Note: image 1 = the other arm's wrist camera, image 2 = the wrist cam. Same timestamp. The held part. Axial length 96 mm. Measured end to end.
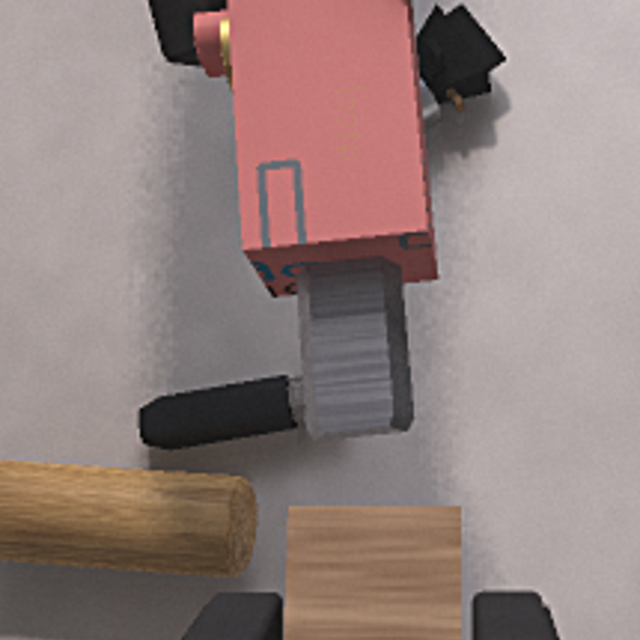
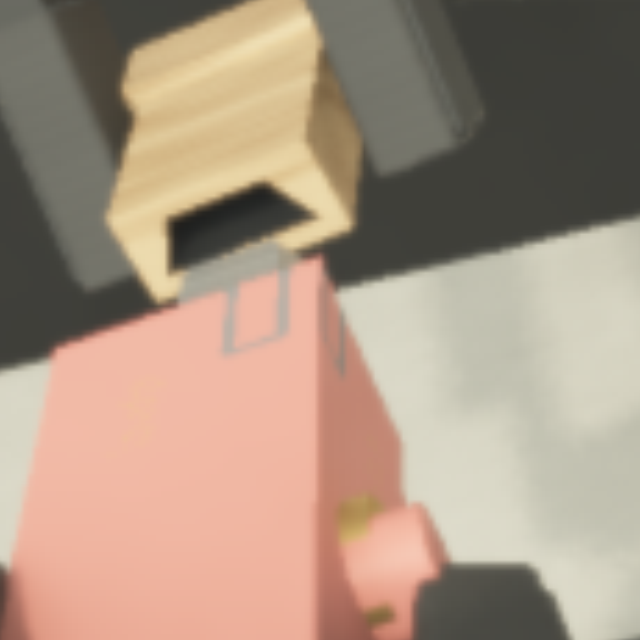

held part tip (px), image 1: (359, 433)
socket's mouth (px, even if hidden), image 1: (376, 513)
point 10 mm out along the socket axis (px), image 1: (378, 431)
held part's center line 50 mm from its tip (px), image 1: (329, 51)
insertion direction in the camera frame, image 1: [0.01, 0.97, -0.25]
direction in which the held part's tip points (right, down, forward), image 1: [0.10, 0.97, -0.21]
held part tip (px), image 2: (240, 270)
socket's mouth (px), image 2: (229, 223)
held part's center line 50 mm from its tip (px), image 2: (214, 616)
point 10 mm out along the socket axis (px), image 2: (217, 282)
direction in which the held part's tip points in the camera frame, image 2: [-0.01, -0.49, 0.87]
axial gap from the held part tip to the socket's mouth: 10 mm
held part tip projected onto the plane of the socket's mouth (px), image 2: (251, 213)
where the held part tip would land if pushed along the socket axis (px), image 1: (357, 513)

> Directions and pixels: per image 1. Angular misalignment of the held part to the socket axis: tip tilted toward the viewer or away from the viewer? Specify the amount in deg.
away, 2°

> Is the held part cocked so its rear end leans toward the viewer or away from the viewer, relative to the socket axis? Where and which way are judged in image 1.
toward

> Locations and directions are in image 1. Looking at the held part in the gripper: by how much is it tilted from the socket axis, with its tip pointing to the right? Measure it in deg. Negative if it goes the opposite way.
5

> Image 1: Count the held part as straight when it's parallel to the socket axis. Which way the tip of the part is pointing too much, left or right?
It points too much to the right.

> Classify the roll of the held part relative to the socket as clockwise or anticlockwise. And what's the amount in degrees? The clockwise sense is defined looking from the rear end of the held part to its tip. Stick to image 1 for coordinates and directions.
clockwise, 4°

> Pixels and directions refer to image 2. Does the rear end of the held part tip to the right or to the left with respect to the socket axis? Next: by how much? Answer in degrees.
right, 3°

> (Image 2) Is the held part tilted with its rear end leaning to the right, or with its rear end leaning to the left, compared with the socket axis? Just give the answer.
right
